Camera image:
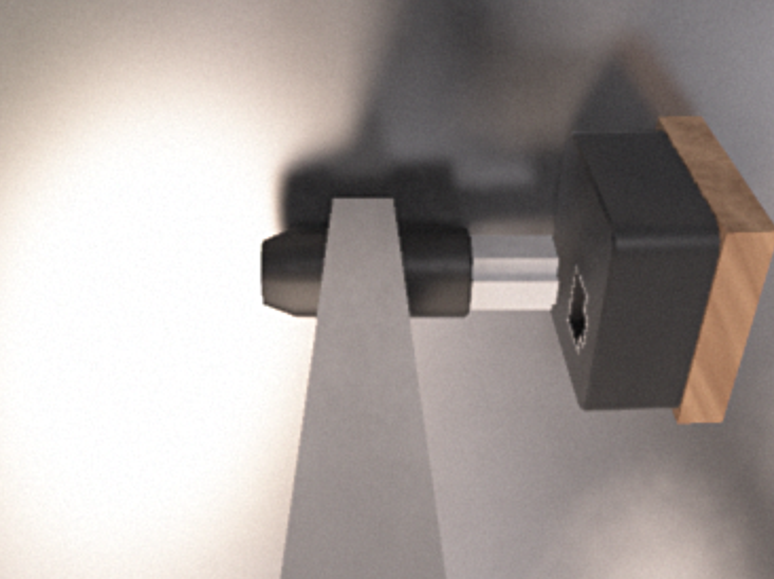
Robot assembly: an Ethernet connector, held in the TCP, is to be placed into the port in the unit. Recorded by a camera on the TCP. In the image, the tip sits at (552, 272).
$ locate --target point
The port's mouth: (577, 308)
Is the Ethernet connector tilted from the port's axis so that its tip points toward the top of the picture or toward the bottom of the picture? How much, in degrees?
Down, 2°
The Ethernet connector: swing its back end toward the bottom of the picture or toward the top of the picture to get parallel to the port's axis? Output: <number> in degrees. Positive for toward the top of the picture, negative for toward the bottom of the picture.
-2
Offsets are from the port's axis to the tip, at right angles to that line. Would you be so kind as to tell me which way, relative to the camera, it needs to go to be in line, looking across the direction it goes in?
Toward the camera
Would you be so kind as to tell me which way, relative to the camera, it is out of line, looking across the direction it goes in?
Away from the camera
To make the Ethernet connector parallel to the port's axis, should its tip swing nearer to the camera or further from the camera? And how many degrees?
Further, 2°
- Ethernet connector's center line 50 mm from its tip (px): (272, 272)
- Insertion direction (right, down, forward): [1.00, -0.03, 0.03]
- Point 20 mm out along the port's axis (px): (460, 312)
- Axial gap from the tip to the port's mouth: 2.4 mm
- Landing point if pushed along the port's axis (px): (565, 272)
